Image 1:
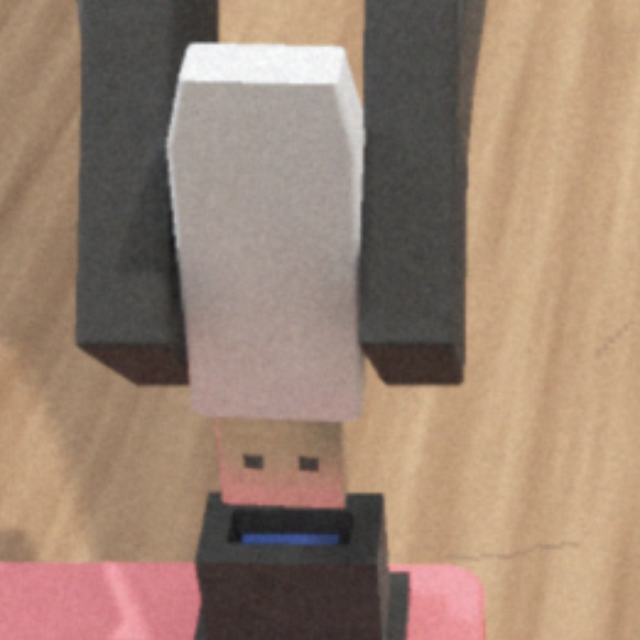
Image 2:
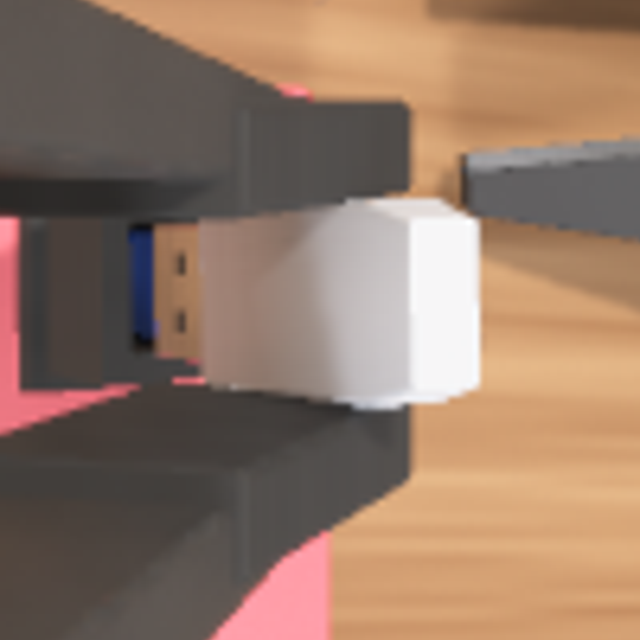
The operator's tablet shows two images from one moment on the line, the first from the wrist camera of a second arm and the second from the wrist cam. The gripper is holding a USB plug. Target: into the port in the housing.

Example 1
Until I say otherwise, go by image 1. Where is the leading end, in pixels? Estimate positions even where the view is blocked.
(286, 492)
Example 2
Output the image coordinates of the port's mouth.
(290, 527)
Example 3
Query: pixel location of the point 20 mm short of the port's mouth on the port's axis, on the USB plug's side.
(271, 367)
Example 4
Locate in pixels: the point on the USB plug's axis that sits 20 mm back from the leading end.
(277, 326)
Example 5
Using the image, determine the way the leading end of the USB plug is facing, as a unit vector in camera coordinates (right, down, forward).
[0.02, 0.72, 0.69]
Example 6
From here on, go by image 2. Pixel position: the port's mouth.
(153, 286)
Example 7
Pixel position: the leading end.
(175, 290)
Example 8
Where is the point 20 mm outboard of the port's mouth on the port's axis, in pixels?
(253, 302)
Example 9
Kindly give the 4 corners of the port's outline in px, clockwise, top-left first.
(129, 220), (177, 219), (178, 351), (130, 354)
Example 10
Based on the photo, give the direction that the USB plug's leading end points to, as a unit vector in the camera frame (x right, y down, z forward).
[-0.50, 0.05, 0.87]
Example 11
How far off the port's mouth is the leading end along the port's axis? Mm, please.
5 mm
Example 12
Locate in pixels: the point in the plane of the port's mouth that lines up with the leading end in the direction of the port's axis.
(154, 286)
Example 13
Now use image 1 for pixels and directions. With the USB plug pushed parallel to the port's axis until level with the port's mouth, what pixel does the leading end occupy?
(290, 527)
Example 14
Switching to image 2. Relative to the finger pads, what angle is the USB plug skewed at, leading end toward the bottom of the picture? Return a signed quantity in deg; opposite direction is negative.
3
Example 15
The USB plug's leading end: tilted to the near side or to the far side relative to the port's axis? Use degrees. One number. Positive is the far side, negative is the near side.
1
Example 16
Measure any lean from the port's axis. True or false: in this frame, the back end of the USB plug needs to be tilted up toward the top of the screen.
False
